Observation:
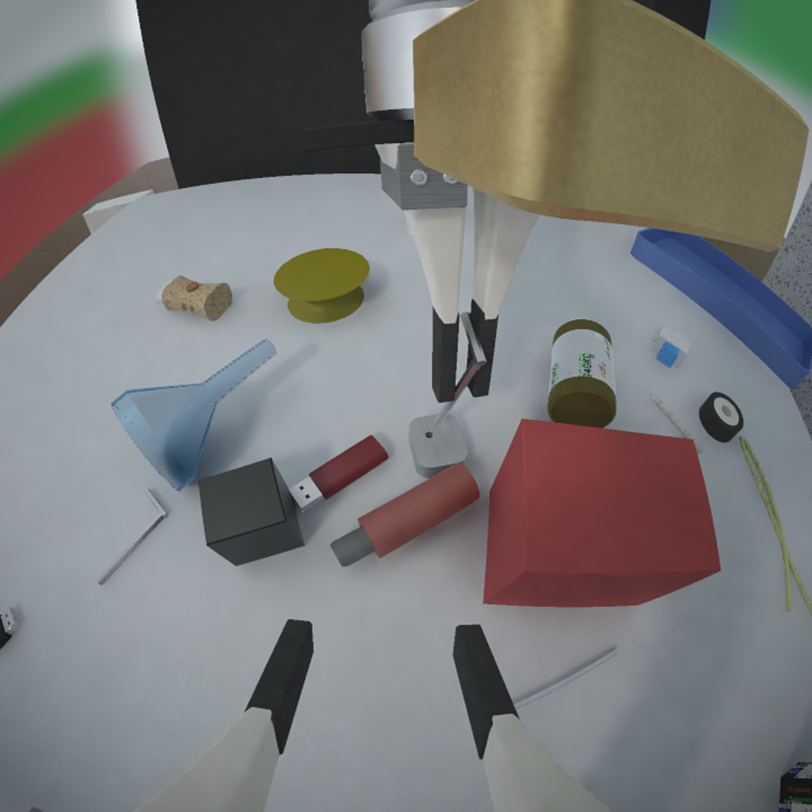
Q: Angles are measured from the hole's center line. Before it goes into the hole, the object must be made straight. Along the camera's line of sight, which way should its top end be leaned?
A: Away from the camera

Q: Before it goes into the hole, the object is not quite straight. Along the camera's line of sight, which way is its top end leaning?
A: Toward the camera

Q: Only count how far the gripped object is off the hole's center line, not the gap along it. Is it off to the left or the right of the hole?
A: right

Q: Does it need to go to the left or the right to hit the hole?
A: left

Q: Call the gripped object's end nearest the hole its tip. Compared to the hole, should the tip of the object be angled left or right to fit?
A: Right.
